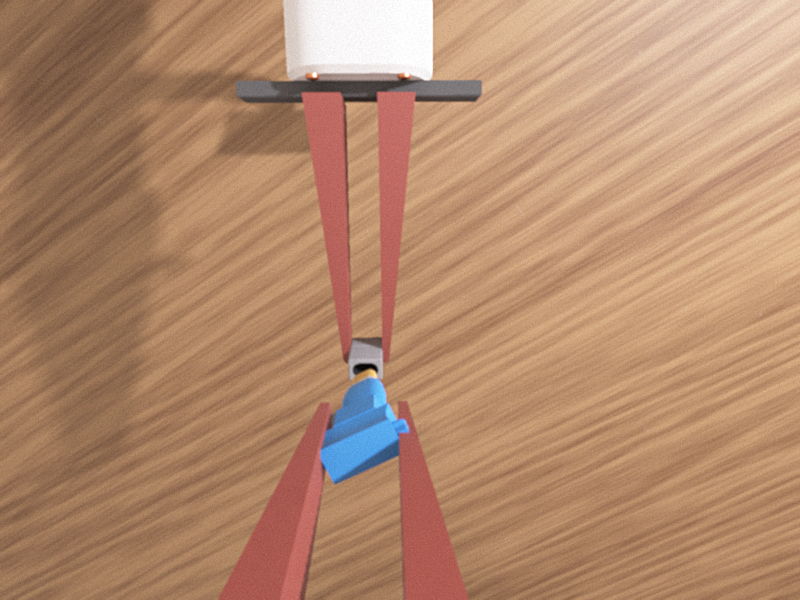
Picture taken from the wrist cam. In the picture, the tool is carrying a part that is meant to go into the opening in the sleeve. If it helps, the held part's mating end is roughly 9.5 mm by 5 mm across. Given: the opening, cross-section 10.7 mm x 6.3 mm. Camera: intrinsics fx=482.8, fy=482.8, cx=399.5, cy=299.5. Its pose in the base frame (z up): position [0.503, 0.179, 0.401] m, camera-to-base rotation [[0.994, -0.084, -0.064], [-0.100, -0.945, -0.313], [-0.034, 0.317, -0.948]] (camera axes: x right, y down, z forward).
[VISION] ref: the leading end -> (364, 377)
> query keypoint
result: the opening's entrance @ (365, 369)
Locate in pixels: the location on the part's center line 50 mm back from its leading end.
(362, 437)
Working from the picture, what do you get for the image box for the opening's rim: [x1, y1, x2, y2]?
[352, 363, 378, 376]
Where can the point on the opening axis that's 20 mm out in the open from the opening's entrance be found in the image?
(362, 394)
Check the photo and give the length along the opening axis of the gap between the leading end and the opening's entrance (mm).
11.7 mm
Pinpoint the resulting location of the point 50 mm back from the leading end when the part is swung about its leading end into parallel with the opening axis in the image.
(356, 459)
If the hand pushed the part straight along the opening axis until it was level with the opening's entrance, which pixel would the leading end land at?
(366, 364)
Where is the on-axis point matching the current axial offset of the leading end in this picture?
(364, 383)
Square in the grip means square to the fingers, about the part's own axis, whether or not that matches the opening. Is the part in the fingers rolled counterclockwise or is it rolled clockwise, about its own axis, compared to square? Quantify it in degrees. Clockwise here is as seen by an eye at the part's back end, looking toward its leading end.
Counterclockwise, 24 degrees
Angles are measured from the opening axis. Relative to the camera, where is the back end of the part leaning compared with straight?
Toward the camera
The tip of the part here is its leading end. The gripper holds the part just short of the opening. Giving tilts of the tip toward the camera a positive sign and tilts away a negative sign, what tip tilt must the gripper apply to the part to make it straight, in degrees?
+8°
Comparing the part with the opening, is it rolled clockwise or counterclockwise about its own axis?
Counterclockwise
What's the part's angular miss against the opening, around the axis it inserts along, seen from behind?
24 degrees counterclockwise
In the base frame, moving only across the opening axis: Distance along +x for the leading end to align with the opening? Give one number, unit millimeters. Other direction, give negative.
-0.6
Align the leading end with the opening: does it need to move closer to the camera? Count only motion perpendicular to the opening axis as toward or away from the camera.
No
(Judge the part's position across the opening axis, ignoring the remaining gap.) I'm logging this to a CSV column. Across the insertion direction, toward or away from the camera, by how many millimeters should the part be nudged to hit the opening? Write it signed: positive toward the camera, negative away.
-2.6
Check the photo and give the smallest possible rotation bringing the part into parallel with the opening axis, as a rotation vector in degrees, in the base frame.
[8, -3, 0]
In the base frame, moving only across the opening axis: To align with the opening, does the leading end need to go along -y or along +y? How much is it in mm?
-y, 2.5 mm
